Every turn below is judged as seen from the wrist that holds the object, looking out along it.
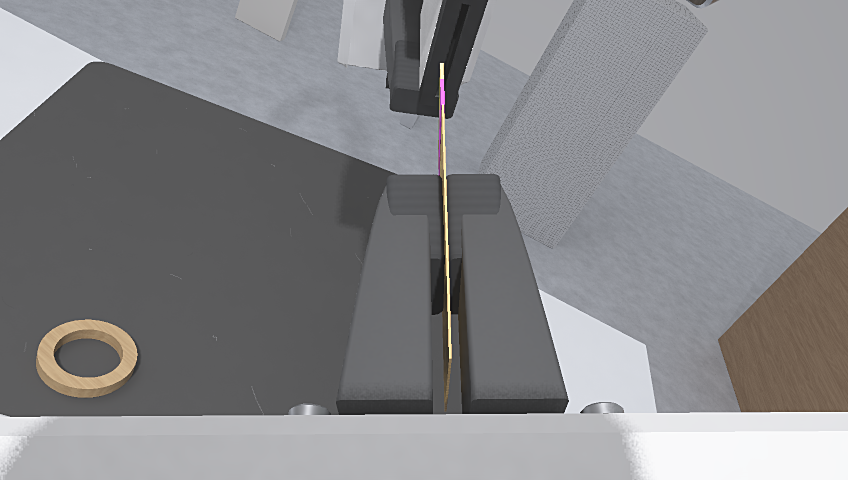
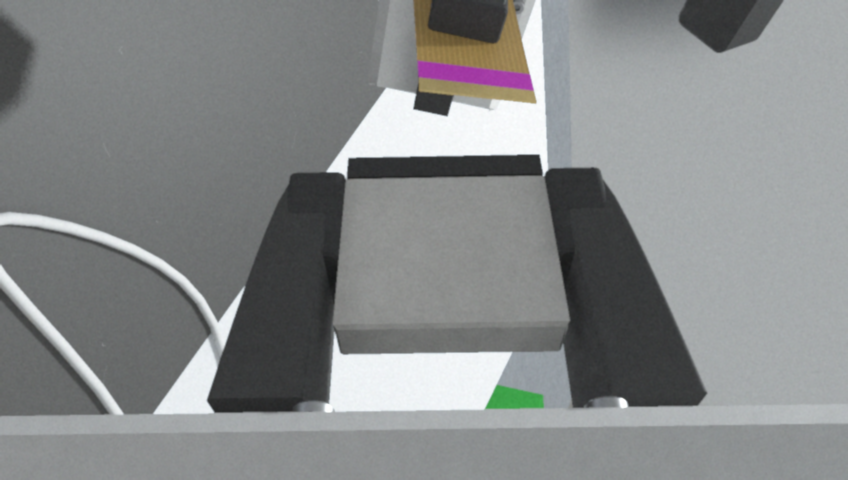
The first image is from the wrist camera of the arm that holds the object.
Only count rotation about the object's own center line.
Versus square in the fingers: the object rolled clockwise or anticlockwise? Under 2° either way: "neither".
neither
